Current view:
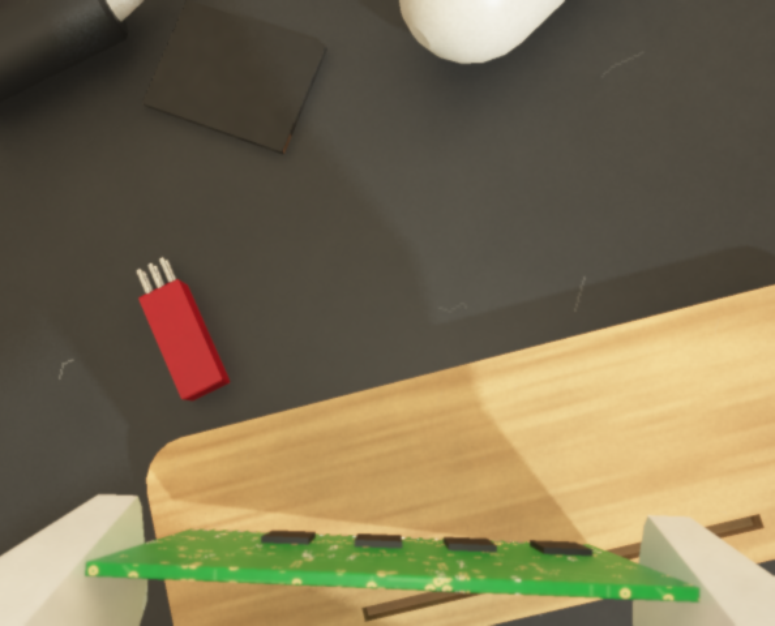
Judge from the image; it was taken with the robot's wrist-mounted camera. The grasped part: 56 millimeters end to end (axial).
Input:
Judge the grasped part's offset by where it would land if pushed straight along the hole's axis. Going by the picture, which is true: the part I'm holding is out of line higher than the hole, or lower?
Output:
higher
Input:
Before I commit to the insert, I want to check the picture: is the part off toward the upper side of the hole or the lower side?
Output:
It's off toward the upper side in the picture.
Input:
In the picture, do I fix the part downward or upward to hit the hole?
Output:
Fix it downward in the picture.
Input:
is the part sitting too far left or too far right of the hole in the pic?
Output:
too far left
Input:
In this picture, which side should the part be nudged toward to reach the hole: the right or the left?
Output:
It should be nudged toward the right.
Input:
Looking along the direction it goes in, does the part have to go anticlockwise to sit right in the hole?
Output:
Yes
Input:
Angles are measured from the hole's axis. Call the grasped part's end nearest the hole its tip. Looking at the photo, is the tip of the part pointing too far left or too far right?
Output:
It's pointing too far left.
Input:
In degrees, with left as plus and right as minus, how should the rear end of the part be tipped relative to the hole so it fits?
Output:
+4.5°
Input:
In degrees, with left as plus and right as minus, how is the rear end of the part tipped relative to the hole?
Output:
-4.5°
